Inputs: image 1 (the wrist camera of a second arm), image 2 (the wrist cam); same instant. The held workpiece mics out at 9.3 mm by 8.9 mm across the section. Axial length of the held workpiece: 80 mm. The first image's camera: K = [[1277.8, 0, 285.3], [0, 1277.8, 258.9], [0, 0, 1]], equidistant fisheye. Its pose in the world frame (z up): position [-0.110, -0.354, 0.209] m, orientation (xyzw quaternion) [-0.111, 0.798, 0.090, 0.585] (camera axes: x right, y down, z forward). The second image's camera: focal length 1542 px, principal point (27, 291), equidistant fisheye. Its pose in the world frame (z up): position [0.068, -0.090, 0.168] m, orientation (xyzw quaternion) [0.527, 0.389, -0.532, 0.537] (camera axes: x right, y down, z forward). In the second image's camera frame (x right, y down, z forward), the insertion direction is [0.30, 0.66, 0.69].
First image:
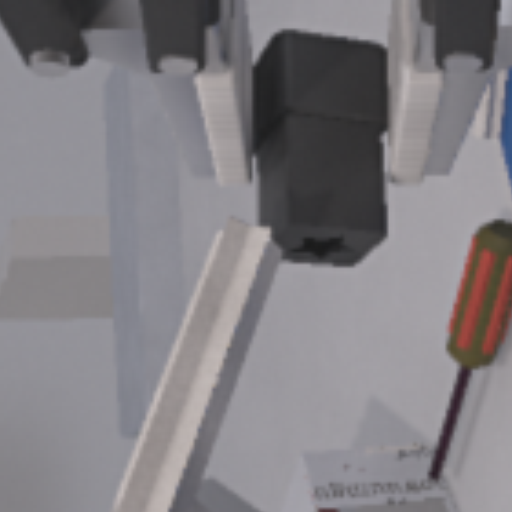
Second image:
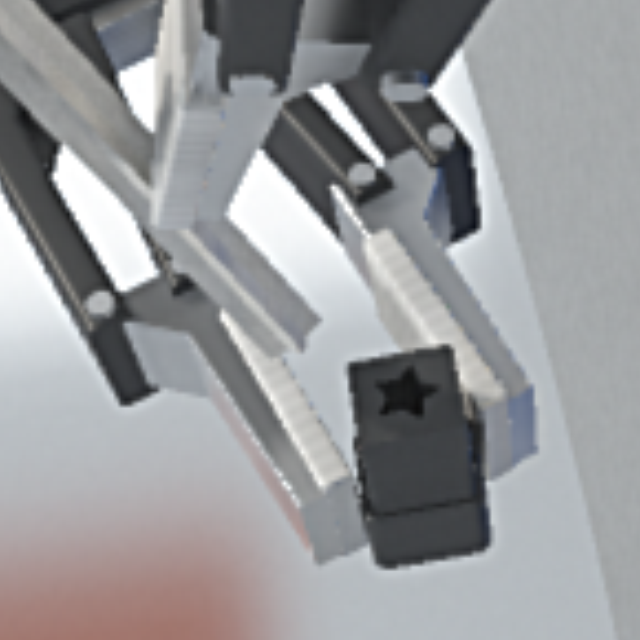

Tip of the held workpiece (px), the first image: (251, 234)
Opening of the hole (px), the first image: (322, 246)
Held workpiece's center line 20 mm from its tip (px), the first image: (202, 366)
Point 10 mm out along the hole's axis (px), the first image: (324, 312)
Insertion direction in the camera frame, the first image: [-0.02, -0.94, 0.34]
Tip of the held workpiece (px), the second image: (293, 335)
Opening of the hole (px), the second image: (405, 393)
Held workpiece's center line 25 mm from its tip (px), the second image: (199, 232)
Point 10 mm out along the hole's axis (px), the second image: (397, 348)
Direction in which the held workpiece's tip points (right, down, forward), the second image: [0.61, 0.56, 0.56]
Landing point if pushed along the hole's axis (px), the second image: (298, 351)
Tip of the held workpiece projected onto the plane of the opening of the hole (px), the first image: (250, 209)

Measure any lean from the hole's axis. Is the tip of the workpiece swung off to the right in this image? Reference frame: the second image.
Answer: Yes.

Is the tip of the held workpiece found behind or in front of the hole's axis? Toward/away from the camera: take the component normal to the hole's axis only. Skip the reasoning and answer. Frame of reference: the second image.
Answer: Behind

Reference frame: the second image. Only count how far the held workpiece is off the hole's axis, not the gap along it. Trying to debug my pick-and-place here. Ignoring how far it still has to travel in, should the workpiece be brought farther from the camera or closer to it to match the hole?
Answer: Closer

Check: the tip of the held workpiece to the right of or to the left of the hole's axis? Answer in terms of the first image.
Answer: Left

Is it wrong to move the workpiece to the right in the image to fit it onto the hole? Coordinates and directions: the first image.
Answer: No
